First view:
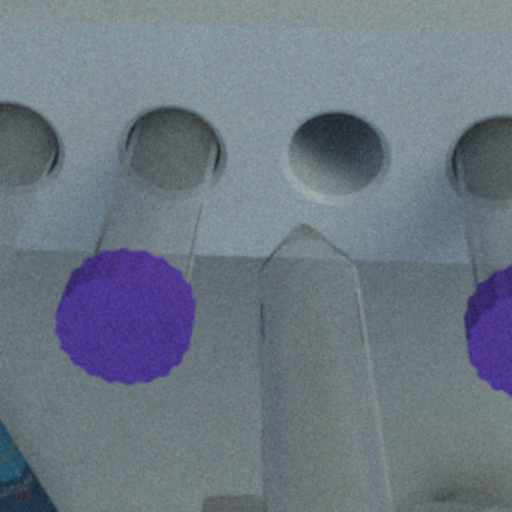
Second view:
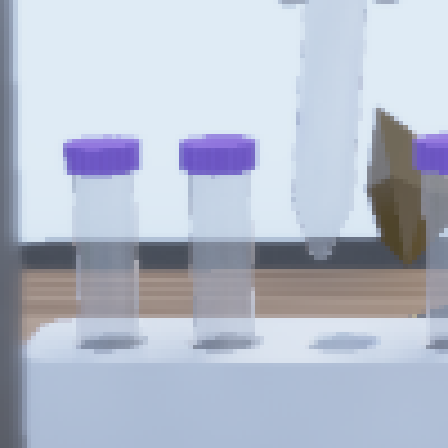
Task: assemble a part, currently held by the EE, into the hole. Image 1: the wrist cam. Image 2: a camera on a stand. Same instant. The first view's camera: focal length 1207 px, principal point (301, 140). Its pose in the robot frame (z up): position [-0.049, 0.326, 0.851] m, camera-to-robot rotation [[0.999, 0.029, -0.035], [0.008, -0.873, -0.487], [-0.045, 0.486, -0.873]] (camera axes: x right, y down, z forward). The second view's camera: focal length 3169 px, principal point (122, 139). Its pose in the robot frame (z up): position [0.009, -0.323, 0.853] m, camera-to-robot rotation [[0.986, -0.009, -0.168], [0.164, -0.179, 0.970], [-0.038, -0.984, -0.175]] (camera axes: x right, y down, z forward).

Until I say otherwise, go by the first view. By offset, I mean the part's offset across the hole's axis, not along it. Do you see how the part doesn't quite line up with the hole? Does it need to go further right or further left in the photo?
It needs to go further right.

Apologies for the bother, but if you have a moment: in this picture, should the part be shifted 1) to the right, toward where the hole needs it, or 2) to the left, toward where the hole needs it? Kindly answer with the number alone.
1

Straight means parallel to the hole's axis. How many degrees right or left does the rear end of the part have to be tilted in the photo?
5° left.

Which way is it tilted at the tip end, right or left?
left

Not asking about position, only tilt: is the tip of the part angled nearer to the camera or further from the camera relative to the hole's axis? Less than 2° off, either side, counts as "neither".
neither

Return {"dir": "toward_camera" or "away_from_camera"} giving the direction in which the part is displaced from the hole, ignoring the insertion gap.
{"dir": "away_from_camera"}

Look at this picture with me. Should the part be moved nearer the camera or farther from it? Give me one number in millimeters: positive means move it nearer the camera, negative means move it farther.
+1.3 mm

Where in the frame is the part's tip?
(303, 232)

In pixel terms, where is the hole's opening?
(335, 158)

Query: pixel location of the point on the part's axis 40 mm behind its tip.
(324, 470)

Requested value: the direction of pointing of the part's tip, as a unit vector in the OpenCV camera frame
[-0.05, -0.48, 0.88]

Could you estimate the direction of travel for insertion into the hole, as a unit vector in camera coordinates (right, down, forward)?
[0.04, -0.49, 0.87]

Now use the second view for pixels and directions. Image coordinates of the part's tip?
(318, 257)

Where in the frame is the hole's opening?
(341, 341)

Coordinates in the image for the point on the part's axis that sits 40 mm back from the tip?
(333, 43)

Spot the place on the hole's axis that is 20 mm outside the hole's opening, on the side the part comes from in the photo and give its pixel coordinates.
(338, 236)

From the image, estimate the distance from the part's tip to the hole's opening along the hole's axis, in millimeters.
16.2 mm

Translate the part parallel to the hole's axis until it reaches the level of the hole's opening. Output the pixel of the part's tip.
(321, 343)

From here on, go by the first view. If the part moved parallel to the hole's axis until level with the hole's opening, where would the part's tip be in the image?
(308, 165)

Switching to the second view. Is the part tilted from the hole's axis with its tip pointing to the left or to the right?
Left

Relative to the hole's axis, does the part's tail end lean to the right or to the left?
Right
